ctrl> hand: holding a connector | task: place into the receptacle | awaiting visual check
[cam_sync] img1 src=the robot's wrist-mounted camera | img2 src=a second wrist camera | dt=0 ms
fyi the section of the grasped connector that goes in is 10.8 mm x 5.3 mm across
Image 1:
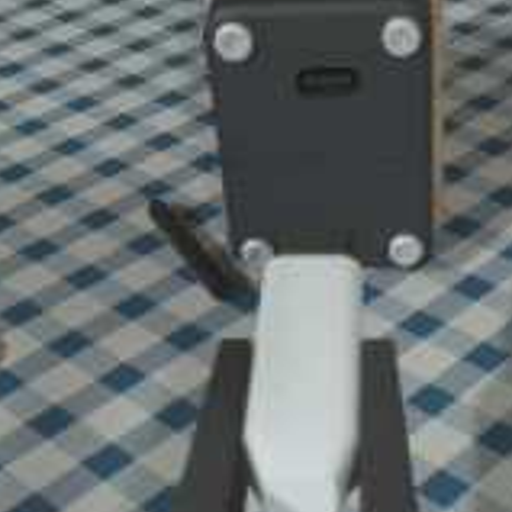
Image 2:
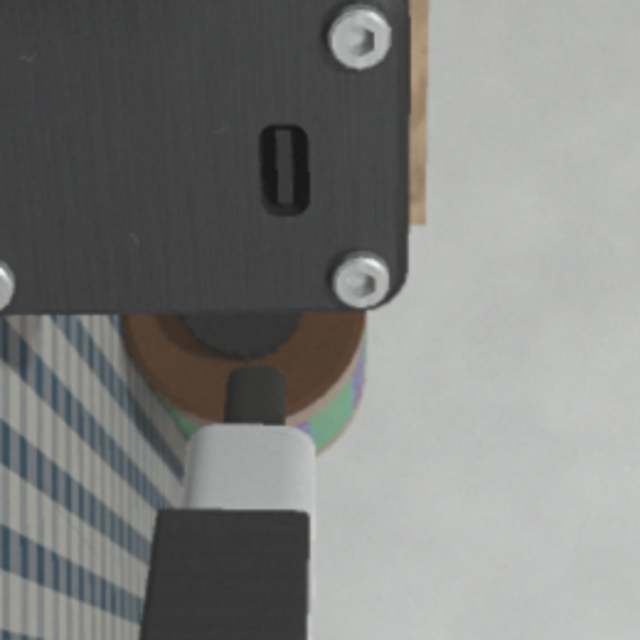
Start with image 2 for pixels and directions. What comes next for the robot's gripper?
Move the connector 1.4 mm to the right. Then guide it straight in.
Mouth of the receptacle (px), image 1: (327, 82)
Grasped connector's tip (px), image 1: (316, 242)
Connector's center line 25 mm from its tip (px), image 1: (309, 348)
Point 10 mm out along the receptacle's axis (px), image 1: (325, 109)
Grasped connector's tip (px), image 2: (256, 415)
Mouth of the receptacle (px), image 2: (284, 170)
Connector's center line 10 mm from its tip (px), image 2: (252, 478)
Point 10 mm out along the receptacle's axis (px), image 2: (282, 213)
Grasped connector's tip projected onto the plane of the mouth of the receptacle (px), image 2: (271, 170)
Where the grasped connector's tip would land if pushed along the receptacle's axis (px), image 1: (327, 90)
